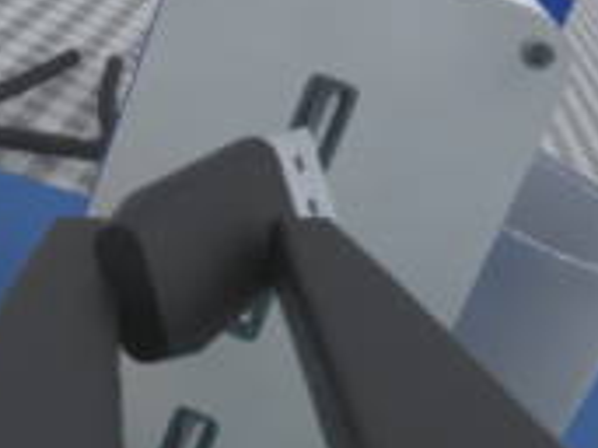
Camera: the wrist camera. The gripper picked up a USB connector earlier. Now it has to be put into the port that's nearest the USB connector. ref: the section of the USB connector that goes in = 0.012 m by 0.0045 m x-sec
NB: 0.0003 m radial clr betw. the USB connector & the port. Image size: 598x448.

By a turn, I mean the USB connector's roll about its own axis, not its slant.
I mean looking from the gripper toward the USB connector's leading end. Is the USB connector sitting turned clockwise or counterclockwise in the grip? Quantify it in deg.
counterclockwise, 20°
